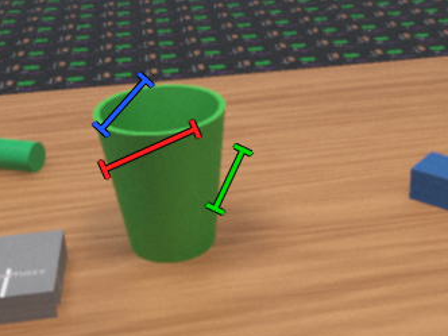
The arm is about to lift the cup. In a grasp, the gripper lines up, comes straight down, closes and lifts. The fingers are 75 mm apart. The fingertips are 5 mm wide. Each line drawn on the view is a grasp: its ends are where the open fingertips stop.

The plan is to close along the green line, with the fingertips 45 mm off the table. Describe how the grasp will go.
A finger catches its edge, and pushes it aside.
